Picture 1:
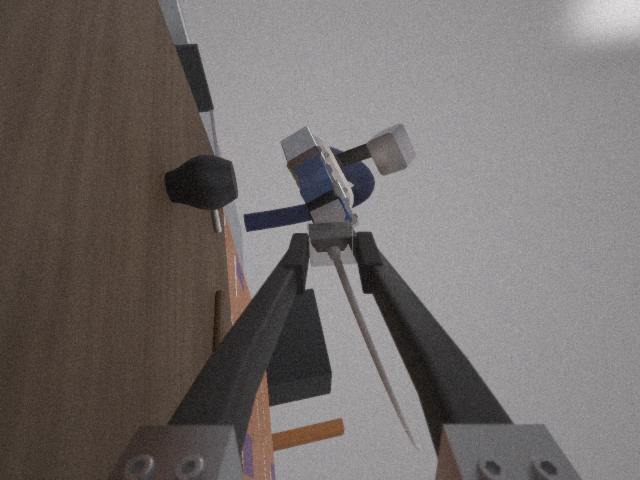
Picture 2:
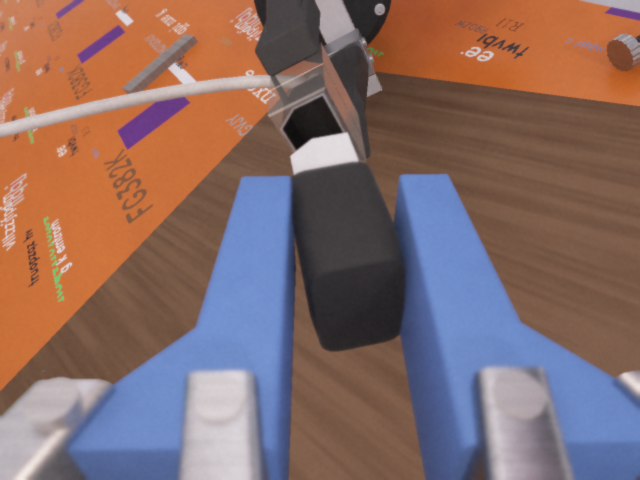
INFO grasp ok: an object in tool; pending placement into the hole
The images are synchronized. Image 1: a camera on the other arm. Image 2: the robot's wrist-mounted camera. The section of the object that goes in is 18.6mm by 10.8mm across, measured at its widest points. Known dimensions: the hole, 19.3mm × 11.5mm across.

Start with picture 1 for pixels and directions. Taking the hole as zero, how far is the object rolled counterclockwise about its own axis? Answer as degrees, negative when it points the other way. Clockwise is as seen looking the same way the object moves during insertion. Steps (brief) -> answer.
Across its tip, its midline runs from (315, 225) to (345, 212)
Matched to the hole, that would run from (314, 220) to (346, 217)
So it's rolled about 21° clockwise
Final answer: -21
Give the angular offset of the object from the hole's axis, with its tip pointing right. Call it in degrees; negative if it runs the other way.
2
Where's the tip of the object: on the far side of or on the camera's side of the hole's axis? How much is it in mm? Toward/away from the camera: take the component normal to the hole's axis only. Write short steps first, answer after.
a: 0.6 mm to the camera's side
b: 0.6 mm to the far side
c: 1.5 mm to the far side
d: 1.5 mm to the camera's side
Picture 1: tip at (330, 219), hole at (328, 233)
Picture 2: tip at (322, 178), hole at (319, 141)
Let g be the gap along the axis, d the offset away from picture 1's camera, and s the offset to the right in picture 1
s ≈ 3.9 mm
In picture 1 it looks 7.7 mm out along the axis: 0.36 g - 0.93 d + 0.03 s = 7.7
In picture 2 it looks 7.0 mm out along the axis: 0.53 g + 0.11 d - 0.84 s = 7.0
Solving: g = 19.5 mm, d = -0.6 mm
Final answer: a
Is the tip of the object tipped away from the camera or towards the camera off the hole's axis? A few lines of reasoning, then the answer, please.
Tip at (330, 219)
30 mm back along its center line: (321, 201)
If it were straight, that would be at (325, 205)
The difference has a component of 5.6 px towards the camera
At about 1.45 px/mm, that's 5.6 / 1.45 = 3.9 mm
Its rear end leans asin(3.9 / 30) = 7° that way, so its tip points away from the camera
Final answer: away
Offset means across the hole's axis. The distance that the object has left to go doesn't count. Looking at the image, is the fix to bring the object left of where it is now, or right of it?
The fix is to bring it left.
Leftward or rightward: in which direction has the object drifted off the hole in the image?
Rightward
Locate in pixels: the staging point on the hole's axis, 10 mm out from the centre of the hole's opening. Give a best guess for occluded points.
(326, 227)
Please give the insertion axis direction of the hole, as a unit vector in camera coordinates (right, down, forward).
[0.09, 0.37, -0.93]
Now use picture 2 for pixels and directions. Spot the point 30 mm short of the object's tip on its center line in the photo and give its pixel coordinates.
(357, 298)
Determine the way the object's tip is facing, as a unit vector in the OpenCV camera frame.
[-0.17, -0.69, 0.71]
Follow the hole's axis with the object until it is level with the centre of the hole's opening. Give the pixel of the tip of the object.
(318, 126)
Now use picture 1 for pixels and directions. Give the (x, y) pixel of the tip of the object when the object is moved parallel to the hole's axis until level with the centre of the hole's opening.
(334, 230)
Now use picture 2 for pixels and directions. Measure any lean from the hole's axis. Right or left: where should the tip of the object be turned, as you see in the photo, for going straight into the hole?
right
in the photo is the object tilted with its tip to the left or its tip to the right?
left
